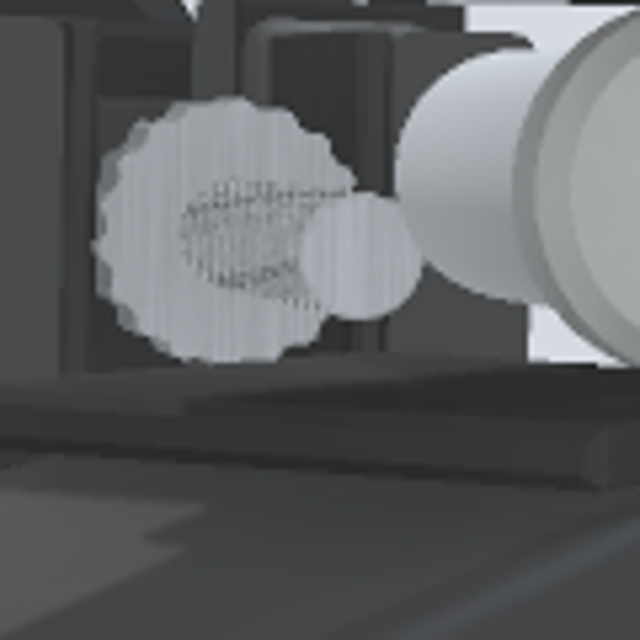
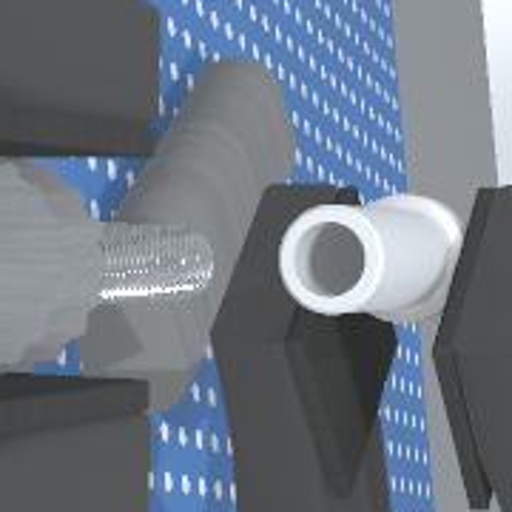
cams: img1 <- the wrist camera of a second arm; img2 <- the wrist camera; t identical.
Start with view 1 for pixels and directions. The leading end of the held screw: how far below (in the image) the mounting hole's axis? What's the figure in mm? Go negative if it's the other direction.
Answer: +4
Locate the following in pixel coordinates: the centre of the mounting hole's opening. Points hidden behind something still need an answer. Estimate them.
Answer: [513, 174]
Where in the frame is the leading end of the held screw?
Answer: [363, 257]
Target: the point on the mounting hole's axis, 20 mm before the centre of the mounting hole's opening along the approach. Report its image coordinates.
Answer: [395, 165]
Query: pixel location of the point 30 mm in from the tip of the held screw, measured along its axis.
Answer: [235, 234]
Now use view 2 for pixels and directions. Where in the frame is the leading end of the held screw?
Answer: [181, 262]
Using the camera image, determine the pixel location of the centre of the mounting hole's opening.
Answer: [329, 259]
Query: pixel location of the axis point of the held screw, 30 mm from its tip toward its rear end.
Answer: [9, 264]
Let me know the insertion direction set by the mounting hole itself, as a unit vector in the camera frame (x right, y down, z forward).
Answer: [0.43, -0.04, 0.90]
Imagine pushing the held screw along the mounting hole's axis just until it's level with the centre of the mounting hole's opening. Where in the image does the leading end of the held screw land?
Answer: [284, 261]
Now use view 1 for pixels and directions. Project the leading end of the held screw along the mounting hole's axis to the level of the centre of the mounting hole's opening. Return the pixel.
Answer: [504, 281]
